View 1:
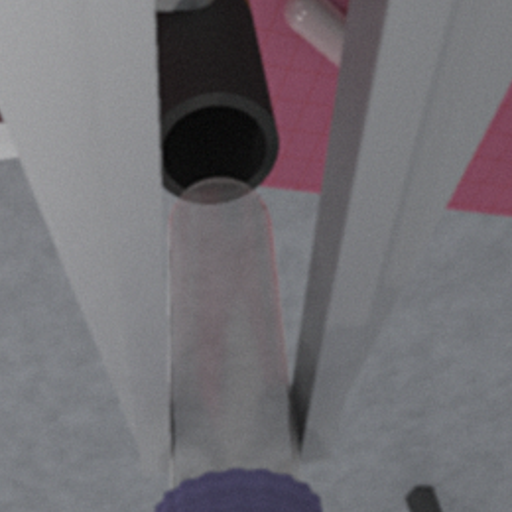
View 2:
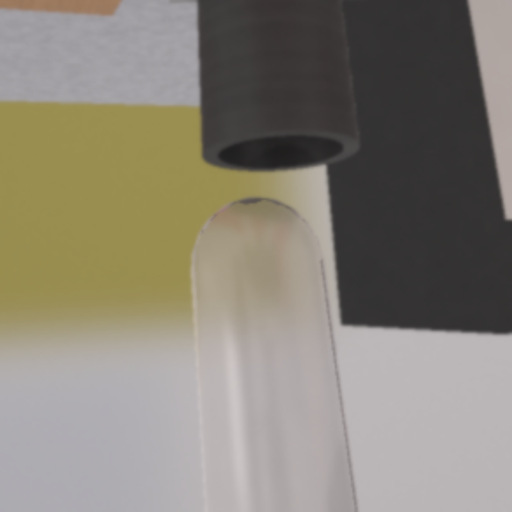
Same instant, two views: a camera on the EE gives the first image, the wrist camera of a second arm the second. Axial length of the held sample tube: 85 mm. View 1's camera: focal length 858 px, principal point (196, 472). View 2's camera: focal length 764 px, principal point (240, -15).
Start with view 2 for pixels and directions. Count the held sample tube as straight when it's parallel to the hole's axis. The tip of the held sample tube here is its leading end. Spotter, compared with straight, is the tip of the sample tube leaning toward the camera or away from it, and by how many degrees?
Away from the camera, 3°
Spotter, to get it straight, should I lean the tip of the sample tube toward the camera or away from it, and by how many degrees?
Toward the camera, 3°
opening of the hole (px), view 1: (214, 152)
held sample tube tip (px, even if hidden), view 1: (217, 199)
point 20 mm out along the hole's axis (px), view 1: (224, 223)
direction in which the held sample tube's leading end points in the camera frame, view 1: [-0.03, -0.83, 0.56]
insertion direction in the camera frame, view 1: [-0.09, -0.85, 0.53]
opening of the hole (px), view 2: (280, 152)
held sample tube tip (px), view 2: (250, 200)
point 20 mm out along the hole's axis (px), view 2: (290, 283)
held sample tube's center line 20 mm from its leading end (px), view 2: (264, 338)
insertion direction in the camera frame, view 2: [-0.05, -0.89, 0.45]
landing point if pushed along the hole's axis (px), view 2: (247, 154)
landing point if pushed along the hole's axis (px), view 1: (213, 174)
